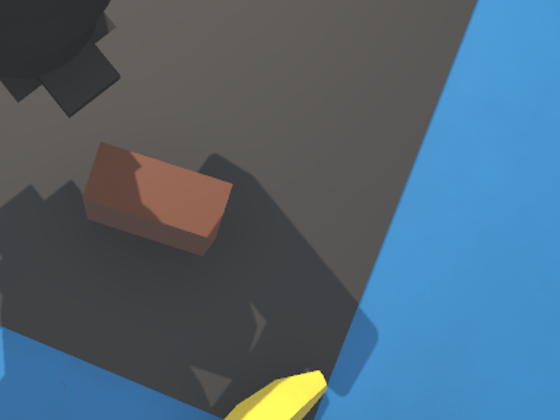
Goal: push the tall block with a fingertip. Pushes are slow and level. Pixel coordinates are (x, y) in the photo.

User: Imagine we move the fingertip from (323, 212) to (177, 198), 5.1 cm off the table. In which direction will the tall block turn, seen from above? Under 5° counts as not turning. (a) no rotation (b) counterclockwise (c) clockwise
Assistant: a
